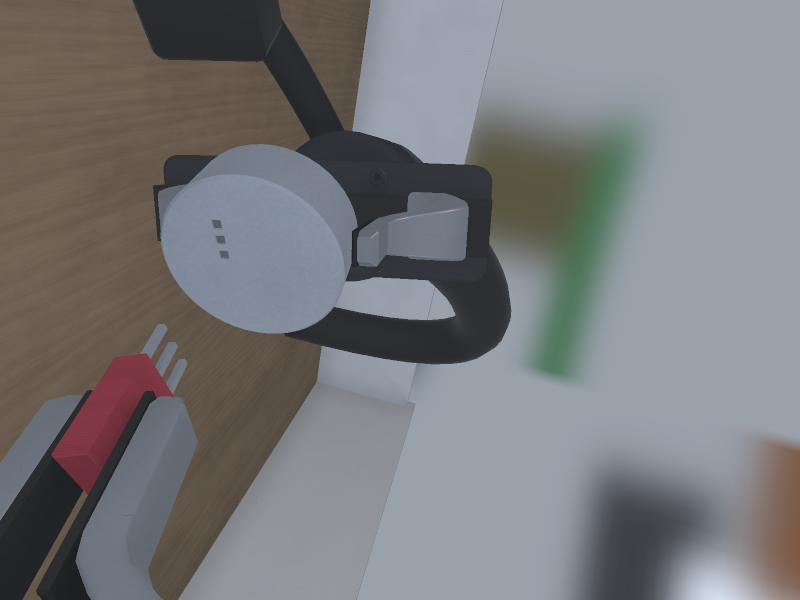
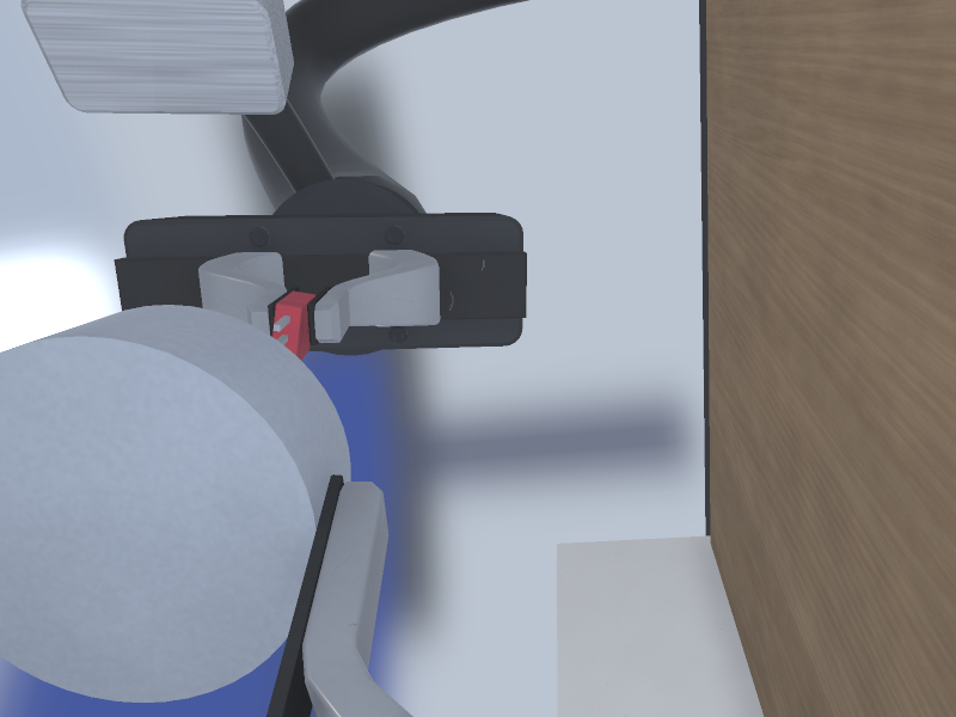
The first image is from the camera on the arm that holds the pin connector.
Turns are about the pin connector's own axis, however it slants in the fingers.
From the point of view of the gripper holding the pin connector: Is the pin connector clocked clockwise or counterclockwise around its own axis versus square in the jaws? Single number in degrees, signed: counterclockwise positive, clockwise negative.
10.7
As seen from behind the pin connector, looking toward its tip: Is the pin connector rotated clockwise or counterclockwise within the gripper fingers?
Counterclockwise
